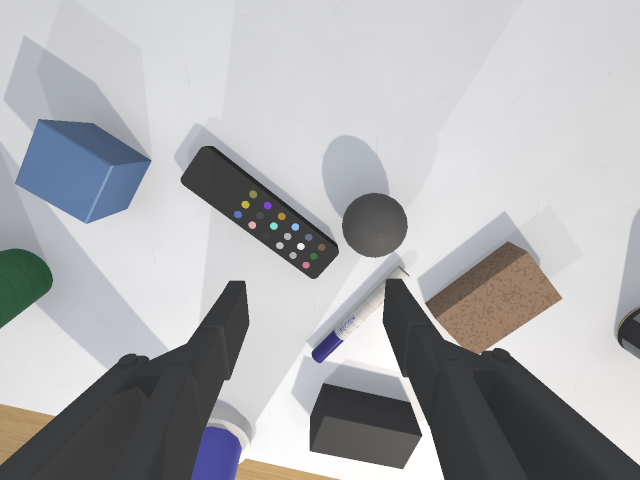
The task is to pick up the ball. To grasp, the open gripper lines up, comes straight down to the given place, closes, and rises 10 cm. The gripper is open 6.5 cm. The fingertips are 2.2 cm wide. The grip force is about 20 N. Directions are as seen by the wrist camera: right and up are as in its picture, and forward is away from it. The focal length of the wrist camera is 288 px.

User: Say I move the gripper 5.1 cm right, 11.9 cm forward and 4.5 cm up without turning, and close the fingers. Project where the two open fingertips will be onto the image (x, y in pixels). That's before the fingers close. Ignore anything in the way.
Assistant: [338, 223] and [410, 223]

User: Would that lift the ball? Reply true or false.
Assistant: true
